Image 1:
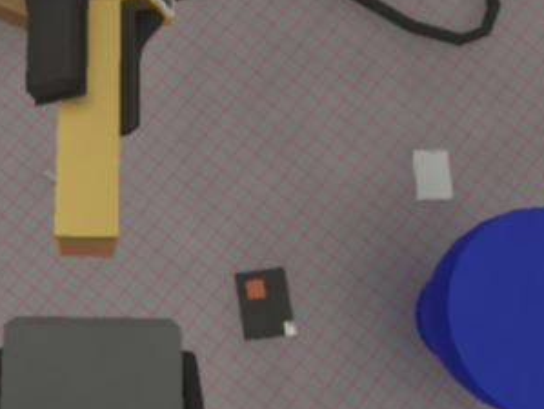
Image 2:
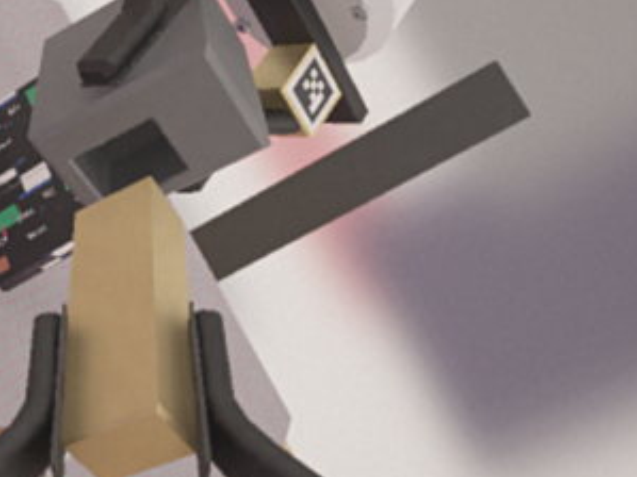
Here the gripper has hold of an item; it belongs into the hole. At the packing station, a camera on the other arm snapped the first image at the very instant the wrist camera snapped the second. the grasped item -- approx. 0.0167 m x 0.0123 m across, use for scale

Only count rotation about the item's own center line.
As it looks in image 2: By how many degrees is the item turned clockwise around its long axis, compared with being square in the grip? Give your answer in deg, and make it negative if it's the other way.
-31

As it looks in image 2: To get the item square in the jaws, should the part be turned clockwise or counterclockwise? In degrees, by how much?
clockwise, 31°

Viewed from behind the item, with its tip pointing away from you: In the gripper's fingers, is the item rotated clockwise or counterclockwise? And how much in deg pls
counterclockwise, 31°

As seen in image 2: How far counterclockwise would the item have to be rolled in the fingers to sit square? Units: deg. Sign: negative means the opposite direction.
-31

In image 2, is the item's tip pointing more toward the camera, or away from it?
away
